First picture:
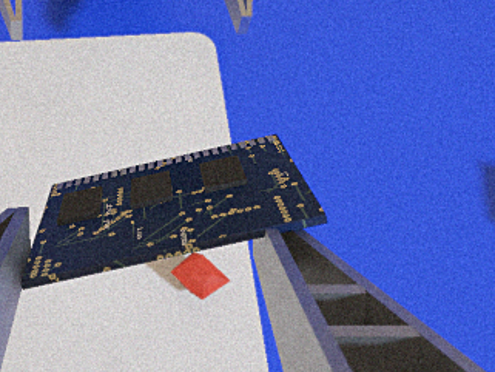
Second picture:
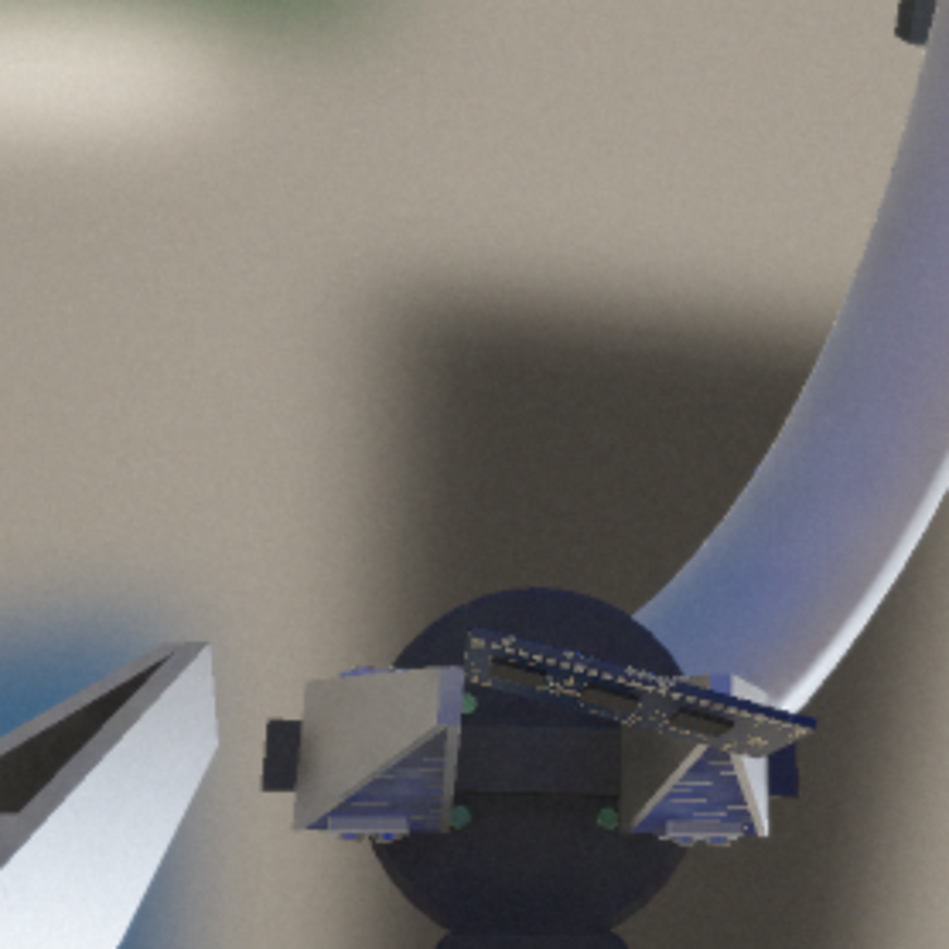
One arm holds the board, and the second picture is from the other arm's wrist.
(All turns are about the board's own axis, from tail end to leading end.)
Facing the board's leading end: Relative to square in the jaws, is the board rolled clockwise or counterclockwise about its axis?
Clockwise
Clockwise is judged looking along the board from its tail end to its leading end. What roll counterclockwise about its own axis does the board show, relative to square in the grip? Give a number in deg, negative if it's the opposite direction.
13.4
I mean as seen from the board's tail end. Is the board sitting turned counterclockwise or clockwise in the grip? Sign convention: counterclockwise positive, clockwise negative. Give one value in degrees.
13.4
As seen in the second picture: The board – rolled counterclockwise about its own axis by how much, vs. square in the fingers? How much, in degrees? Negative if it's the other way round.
-13.4
